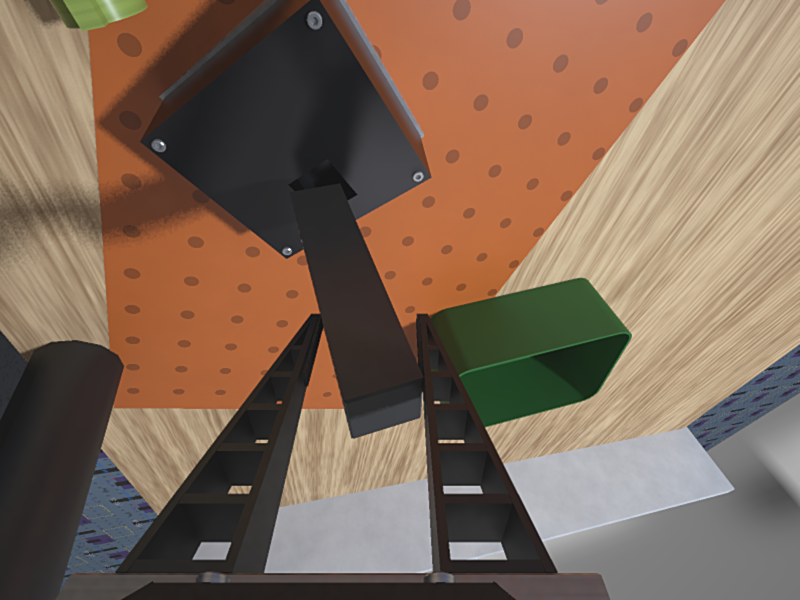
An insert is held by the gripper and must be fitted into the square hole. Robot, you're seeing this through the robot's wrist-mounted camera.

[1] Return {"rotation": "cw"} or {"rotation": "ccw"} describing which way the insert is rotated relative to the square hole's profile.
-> {"rotation": "cw"}
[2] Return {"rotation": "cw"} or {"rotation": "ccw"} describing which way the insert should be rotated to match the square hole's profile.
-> {"rotation": "ccw"}
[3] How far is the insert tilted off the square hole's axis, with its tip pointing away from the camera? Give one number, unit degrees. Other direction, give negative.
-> 7
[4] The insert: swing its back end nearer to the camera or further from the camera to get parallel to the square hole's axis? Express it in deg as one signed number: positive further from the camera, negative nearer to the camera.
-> 7
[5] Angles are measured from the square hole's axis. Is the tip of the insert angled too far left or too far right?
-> Too far left
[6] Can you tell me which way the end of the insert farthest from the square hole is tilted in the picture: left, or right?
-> Right
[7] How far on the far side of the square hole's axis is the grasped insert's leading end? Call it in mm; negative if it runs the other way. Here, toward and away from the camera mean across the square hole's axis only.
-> 0.9
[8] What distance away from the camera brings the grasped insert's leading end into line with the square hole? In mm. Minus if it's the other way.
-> -0.9
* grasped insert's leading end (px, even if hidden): (318, 208)
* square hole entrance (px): (323, 189)
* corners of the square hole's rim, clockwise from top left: (287, 184), (327, 159), (357, 194), (320, 216)
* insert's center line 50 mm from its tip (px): (340, 272)
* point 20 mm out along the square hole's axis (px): (323, 214)
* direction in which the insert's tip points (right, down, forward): [-0.31, -0.69, 0.66]
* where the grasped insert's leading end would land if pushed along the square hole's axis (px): (319, 190)
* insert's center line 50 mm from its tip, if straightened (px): (316, 283)
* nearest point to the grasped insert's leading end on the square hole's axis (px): (323, 207)
